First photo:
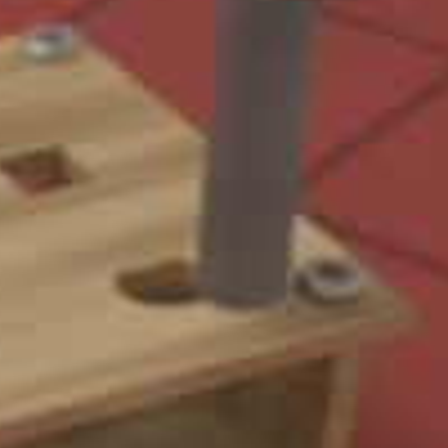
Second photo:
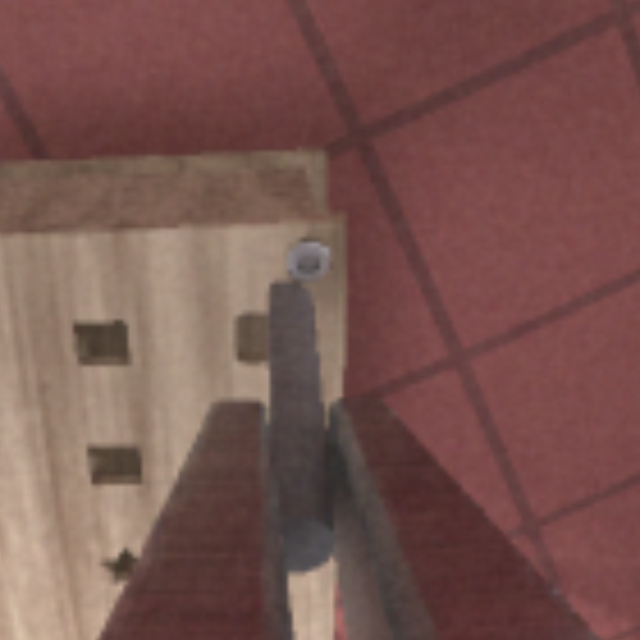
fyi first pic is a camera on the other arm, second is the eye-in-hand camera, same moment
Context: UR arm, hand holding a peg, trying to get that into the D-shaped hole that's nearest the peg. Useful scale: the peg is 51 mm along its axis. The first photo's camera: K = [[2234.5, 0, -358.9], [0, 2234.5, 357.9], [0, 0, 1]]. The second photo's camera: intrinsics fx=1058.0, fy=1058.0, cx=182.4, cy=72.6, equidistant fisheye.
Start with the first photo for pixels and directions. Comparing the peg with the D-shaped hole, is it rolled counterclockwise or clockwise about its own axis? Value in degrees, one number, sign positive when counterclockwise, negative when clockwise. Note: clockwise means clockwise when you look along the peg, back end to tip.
-2
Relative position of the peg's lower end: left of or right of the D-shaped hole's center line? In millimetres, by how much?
7.3 mm right
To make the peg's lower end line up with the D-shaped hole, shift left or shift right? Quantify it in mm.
7.3 mm left
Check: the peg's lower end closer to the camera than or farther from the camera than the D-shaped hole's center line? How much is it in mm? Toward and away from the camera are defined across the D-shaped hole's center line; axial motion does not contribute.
0.5 mm closer
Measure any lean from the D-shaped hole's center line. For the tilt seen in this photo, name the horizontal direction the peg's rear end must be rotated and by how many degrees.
Right, 2°
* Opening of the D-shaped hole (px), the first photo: x=161, y=279
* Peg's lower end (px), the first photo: x=240, y=288
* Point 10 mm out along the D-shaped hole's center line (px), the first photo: x=171, y=188
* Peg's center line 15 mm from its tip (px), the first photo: x=253, y=145
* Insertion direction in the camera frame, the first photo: [0.05, 0.82, 0.57]
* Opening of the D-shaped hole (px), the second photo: x=253, y=338
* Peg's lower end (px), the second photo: x=284, y=305
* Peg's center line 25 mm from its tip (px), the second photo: x=289, y=406
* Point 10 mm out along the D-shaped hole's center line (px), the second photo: x=256, y=376
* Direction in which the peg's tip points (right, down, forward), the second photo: [0.06, -0.31, 0.95]
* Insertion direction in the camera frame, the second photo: [0.02, -0.30, 0.95]
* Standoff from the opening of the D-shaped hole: 0.3 mm
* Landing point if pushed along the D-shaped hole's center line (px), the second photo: x=284, y=304
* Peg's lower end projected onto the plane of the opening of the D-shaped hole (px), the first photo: x=240, y=290
